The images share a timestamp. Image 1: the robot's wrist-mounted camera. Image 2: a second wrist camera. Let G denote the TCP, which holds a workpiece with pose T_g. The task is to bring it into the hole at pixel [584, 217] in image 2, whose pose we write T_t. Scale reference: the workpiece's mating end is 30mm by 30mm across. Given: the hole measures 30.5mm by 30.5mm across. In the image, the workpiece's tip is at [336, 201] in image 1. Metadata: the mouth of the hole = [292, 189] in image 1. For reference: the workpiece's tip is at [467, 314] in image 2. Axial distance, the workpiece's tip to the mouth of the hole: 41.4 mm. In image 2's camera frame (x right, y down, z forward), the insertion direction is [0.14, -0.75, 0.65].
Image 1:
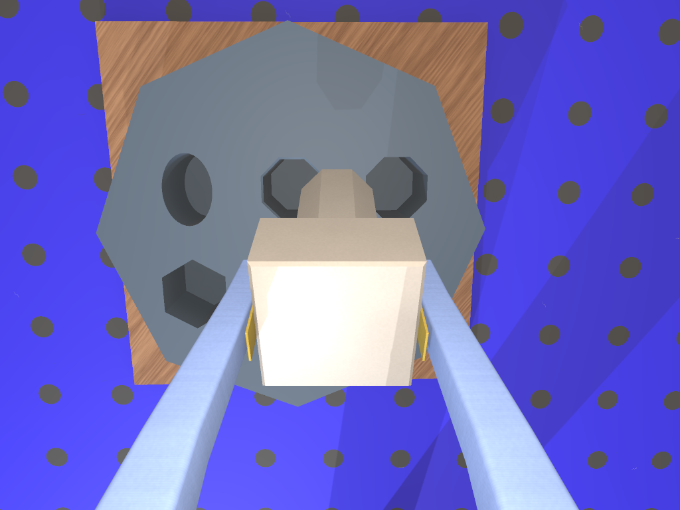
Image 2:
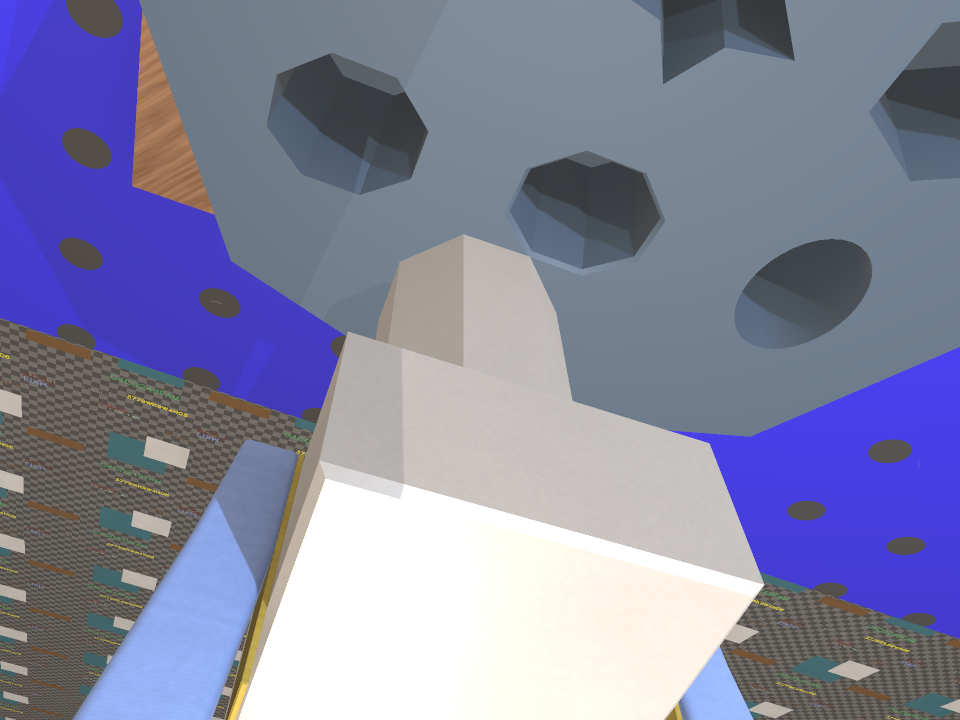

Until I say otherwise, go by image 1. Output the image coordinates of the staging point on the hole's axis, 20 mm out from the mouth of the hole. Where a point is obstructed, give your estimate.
[289, 192]
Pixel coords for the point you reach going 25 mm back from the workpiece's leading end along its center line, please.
[336, 229]
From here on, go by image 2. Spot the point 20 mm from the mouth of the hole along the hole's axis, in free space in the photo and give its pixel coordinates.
[578, 280]
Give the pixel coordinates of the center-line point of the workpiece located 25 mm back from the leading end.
[468, 388]
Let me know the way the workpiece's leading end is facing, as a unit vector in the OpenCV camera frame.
[-0.02, -0.52, 0.86]
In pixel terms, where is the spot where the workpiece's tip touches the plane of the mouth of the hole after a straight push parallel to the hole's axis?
[495, 175]
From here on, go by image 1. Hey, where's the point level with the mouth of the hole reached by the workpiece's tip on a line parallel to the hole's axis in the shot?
[334, 193]
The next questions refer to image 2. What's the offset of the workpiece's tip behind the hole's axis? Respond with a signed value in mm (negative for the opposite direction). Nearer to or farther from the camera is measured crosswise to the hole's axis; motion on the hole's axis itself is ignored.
-8.1
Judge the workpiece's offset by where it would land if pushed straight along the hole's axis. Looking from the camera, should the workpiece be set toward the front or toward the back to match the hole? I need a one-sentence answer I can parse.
It should be set toward the back.
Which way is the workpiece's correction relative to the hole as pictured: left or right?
Right
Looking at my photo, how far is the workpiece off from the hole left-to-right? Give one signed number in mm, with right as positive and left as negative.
-20.2 mm
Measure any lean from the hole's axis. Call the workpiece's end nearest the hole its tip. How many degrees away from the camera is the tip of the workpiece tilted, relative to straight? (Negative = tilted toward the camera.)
19°
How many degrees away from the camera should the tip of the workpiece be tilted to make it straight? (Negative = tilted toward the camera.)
-19°
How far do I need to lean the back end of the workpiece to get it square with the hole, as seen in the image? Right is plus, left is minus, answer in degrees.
-7°
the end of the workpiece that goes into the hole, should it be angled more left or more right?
right
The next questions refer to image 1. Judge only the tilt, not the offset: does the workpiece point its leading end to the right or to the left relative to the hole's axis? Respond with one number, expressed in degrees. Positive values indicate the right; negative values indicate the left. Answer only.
2
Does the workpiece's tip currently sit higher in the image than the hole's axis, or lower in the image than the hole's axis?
lower
